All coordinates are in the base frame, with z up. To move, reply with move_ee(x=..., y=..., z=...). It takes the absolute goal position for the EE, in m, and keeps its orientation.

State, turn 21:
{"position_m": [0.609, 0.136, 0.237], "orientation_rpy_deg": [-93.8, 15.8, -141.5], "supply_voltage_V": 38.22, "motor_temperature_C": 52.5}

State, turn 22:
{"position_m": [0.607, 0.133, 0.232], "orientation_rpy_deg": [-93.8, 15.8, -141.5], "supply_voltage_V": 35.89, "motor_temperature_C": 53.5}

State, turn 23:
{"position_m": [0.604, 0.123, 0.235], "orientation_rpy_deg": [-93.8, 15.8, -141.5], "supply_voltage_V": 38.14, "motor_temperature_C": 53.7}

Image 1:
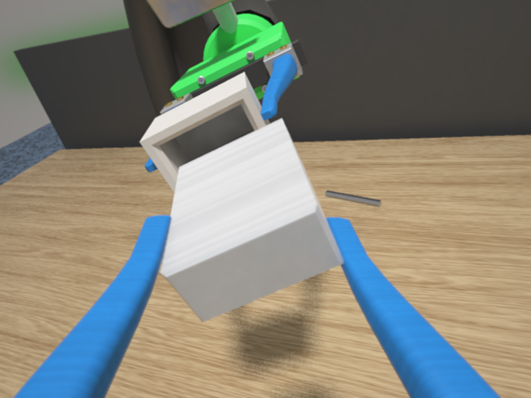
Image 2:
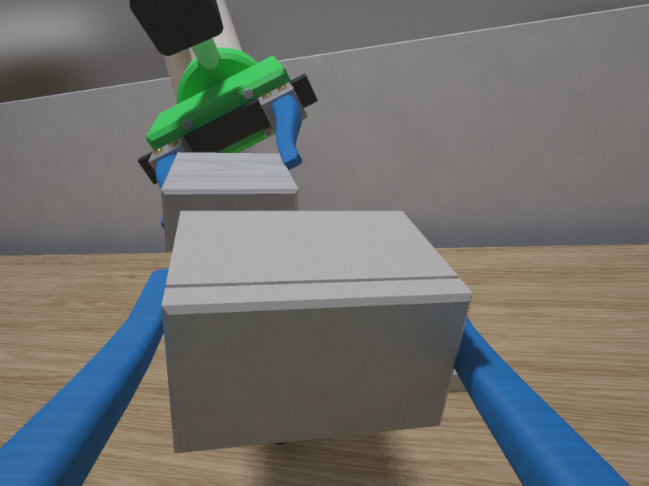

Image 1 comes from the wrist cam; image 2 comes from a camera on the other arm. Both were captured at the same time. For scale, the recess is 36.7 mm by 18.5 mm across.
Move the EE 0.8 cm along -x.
move_ee(x=0.596, y=0.123, z=0.235)

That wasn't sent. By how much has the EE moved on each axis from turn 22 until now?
[-0.003, -0.010, 0.003]

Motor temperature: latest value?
53.7 C
